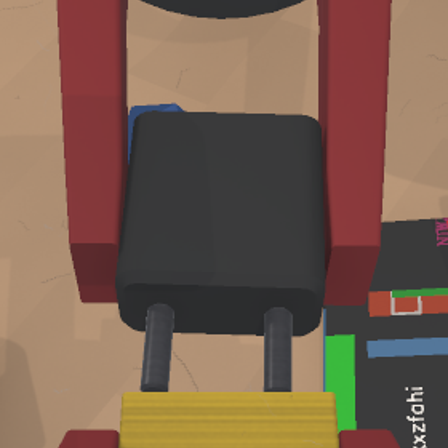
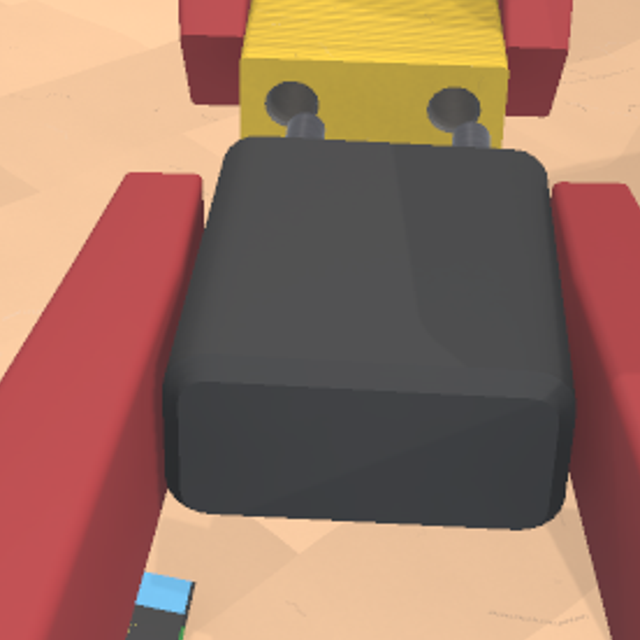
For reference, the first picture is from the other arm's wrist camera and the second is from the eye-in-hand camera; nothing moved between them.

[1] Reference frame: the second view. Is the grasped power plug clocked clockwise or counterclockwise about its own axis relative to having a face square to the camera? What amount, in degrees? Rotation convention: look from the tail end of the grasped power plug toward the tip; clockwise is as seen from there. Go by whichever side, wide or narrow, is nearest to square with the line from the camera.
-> counterclockwise, 1°

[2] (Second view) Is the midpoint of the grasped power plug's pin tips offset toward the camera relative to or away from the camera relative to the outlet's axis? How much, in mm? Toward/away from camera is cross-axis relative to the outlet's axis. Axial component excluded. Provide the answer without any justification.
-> away, 0.9 mm

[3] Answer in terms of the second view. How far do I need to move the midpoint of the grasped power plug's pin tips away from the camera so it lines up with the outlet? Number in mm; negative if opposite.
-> -0.9
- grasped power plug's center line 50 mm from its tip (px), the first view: [226, 153]
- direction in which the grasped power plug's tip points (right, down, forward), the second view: [0.02, -0.44, 0.90]
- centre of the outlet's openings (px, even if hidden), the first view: [228, 413]
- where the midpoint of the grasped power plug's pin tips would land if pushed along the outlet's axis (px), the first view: [215, 416]
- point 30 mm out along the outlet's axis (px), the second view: [370, 266]
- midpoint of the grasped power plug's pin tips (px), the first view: [215, 394]
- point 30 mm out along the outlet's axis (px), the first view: [227, 259]
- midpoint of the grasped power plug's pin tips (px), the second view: [389, 131]
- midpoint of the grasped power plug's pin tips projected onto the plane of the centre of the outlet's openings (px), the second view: [388, 114]
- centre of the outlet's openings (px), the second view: [373, 107]

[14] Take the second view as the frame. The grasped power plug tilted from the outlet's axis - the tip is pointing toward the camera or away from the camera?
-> away
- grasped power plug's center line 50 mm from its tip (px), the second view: [368, 431]

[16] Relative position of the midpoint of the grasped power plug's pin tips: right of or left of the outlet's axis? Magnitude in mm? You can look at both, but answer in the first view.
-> left, 1.9 mm

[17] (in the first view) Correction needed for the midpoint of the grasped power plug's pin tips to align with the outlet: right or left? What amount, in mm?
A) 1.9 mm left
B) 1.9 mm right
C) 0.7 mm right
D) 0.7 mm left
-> B

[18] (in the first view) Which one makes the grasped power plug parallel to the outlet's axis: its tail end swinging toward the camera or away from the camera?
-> away

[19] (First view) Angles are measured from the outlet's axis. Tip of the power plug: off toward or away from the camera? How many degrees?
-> Away, 2°
